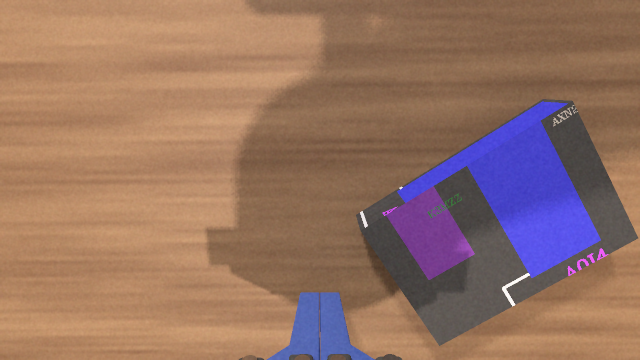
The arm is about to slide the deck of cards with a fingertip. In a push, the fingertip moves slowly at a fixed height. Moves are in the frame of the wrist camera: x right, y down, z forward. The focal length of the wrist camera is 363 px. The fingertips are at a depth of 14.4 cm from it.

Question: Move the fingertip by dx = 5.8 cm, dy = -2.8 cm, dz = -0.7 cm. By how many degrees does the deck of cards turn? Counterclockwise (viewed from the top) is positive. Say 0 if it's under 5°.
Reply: 0

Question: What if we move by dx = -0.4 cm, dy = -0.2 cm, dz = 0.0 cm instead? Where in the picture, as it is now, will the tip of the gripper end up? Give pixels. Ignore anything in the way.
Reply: (310, 300)

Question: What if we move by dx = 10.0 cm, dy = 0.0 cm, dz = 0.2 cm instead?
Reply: (567, 304)

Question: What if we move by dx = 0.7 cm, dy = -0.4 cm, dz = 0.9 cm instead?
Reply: (336, 289)
